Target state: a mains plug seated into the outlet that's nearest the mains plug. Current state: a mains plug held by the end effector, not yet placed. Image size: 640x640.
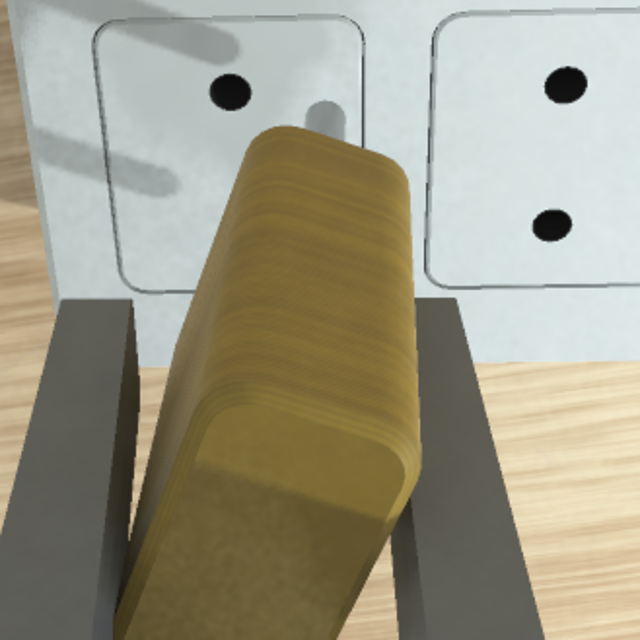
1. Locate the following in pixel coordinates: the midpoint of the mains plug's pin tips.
(297, 189)
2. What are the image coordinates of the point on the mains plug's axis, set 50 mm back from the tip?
(260, 500)
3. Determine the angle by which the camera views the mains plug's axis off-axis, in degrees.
29 deg
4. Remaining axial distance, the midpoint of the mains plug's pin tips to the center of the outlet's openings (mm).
8 mm
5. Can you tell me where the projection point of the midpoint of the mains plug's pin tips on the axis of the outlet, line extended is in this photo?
(231, 203)
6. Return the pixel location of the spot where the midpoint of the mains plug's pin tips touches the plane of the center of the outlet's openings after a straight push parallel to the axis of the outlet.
(297, 151)
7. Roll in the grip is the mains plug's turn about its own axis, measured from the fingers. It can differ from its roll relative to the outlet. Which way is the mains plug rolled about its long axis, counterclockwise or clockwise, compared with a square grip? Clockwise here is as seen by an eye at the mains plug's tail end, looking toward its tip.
clockwise
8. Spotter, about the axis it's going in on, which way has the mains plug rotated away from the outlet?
Clockwise
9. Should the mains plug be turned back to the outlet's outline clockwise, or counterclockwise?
counterclockwise
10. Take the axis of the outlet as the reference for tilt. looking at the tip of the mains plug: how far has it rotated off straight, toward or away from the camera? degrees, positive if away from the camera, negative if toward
+4°
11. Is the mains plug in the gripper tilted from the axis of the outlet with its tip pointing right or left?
right
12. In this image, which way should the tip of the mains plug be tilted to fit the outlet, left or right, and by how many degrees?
Left, 3 degrees
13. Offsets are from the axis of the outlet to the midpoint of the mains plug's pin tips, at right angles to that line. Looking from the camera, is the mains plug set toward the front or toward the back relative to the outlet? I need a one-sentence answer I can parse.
It is set toward the front.
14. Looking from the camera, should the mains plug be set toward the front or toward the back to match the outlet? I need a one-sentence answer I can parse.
It should be set toward the back.
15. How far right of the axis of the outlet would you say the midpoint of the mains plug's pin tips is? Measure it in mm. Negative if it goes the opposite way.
7
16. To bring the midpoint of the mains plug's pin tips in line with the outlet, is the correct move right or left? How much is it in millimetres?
left, 7 mm
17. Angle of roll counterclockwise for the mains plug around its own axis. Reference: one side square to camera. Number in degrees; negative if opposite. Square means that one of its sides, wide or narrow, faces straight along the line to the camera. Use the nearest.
-13
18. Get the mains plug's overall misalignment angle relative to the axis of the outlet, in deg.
5 deg
